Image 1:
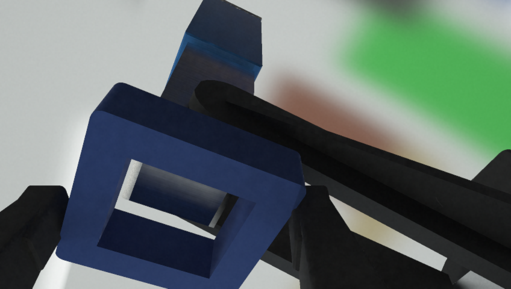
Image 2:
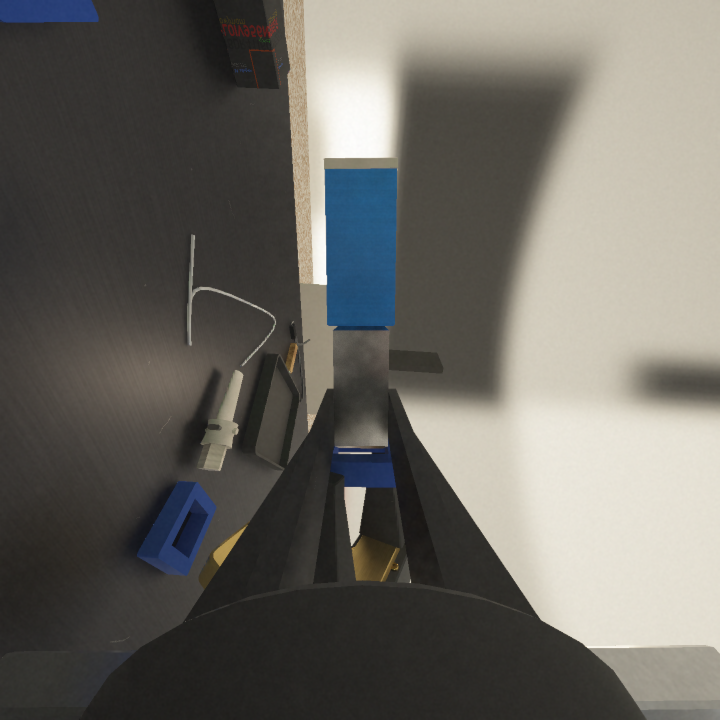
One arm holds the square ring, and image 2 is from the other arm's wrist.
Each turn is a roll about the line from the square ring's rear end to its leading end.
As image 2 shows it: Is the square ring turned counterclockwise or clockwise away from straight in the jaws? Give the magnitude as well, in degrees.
counterclockwise, 25 degrees
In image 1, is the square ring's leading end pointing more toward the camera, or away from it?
away
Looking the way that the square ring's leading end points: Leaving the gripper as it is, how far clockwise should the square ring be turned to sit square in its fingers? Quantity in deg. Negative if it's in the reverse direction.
-25
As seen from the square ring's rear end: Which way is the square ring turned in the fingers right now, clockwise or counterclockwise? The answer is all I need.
clockwise
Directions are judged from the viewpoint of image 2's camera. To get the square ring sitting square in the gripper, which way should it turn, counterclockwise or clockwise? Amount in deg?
clockwise, 25 degrees
